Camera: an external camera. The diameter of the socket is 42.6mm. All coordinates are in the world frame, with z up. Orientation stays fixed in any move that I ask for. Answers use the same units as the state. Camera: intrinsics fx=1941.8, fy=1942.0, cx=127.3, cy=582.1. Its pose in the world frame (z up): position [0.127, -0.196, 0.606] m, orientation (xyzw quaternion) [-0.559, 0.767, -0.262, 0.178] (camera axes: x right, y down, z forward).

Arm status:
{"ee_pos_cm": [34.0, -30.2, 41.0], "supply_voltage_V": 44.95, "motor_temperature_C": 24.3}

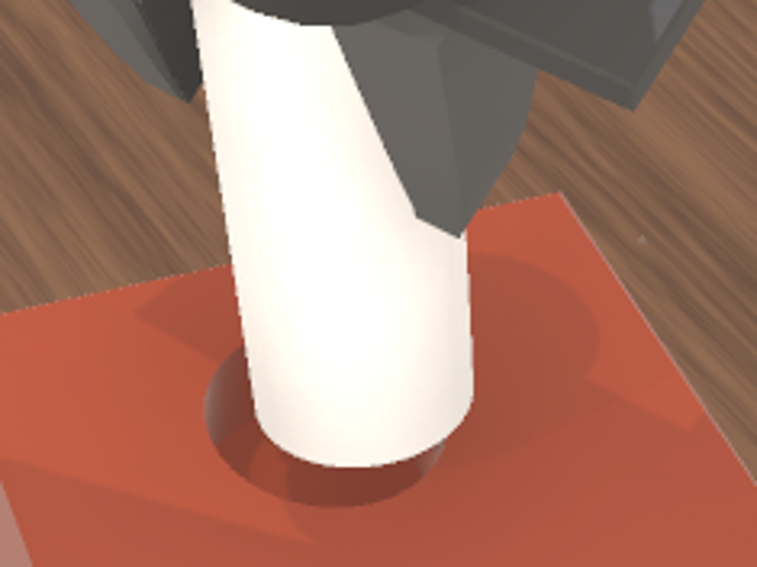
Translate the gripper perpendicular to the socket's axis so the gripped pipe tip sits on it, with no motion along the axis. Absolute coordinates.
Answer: [34.2, -29.6, 41.0]

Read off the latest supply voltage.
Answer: 44.95 V
